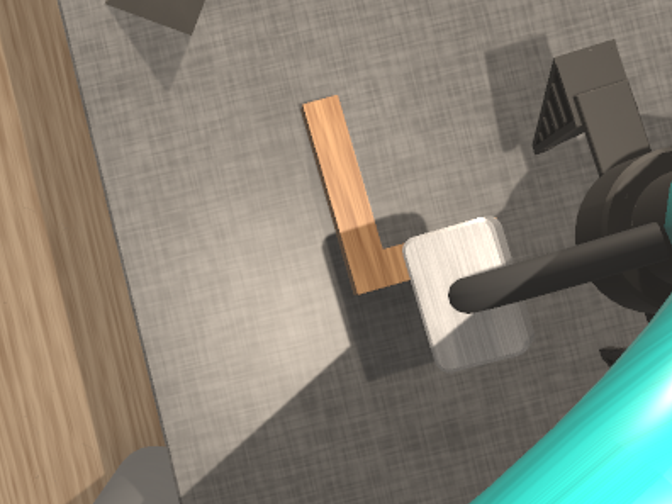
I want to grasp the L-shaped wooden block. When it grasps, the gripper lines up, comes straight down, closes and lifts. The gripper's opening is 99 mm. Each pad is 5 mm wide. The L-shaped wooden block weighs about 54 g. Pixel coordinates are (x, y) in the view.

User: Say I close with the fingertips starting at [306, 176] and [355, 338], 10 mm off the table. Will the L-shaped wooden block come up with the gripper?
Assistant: No.
